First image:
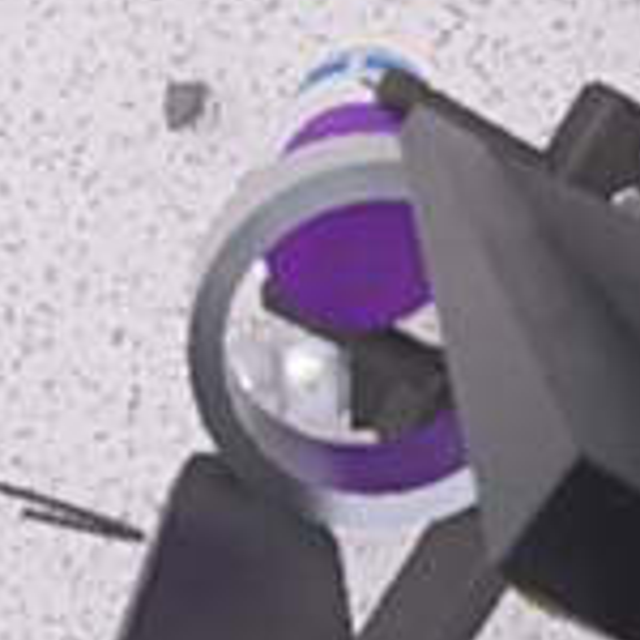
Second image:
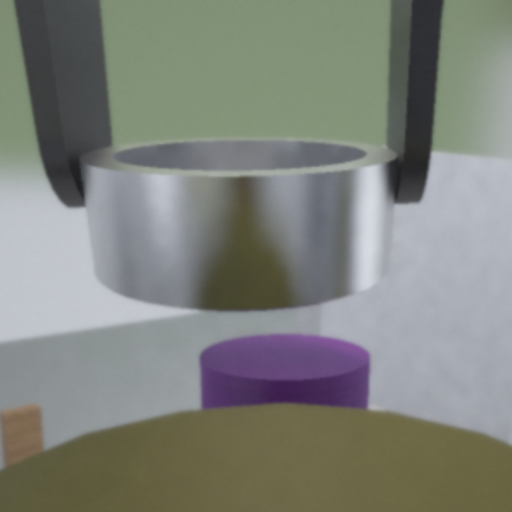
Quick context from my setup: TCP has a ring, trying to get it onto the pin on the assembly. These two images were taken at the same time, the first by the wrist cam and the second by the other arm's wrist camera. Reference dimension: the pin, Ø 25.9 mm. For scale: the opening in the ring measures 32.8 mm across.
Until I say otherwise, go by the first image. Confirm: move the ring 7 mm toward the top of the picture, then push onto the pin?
No. Swing the ring's rear end 7° left and 4° toward the top of the picture, pivoting on its leading end. Then make that move, and guide it straight on.
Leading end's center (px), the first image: [364, 309]
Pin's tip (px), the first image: [360, 227]
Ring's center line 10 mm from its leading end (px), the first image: [375, 337]
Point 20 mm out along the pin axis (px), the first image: [358, 259]
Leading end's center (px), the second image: [244, 262]
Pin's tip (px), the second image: [284, 353]
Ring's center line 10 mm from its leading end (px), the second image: [242, 189]
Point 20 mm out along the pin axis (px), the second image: [284, 219]
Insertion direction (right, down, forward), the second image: [0.00, 0.96, 0.27]
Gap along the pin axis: 14 mm
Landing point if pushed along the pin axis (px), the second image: [246, 361]
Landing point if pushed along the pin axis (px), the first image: [365, 282]
